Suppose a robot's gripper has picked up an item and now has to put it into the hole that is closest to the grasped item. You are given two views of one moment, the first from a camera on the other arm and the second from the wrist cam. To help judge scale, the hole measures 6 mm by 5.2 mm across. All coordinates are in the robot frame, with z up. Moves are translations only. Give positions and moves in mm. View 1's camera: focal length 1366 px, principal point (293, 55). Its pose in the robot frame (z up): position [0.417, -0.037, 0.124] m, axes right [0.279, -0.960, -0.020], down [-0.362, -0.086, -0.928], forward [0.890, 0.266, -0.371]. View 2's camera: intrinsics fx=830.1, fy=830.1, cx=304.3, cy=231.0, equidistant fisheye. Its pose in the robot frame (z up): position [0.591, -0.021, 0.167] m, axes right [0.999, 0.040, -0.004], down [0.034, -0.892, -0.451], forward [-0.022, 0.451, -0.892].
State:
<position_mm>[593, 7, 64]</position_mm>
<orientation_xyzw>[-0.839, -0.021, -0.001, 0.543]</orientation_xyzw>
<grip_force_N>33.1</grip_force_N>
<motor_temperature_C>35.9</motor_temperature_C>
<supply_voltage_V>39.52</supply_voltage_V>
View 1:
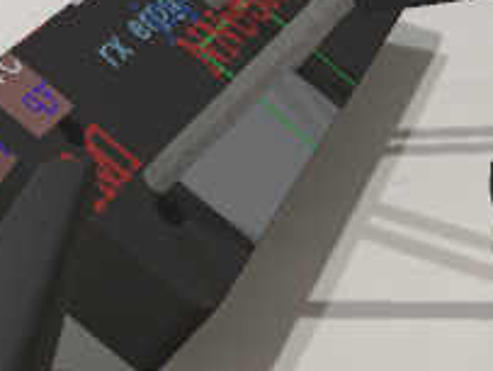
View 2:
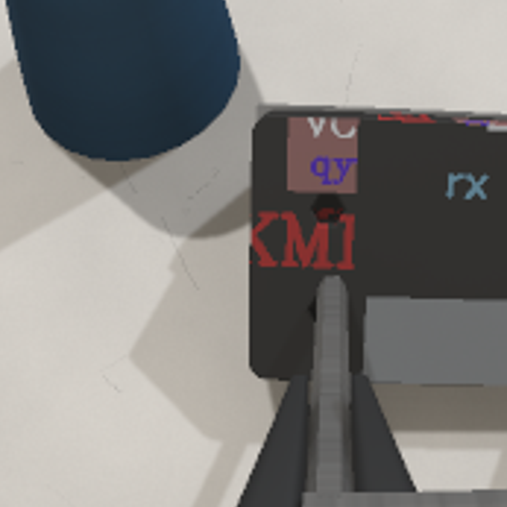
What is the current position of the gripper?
[593, 7, 64]
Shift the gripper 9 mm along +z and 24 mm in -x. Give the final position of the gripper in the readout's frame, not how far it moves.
[569, 7, 73]
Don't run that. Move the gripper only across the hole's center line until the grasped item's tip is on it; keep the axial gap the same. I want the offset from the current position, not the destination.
[-1, -4, -3]
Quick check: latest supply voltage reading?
39.52 V
